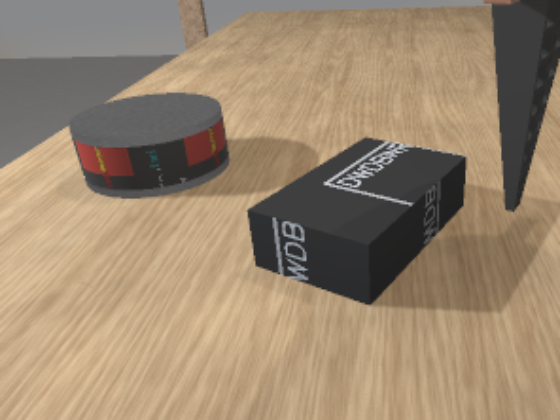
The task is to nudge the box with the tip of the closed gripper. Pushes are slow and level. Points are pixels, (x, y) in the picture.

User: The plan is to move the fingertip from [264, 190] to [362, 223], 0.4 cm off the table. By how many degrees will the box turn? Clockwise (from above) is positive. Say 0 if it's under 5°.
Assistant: 0
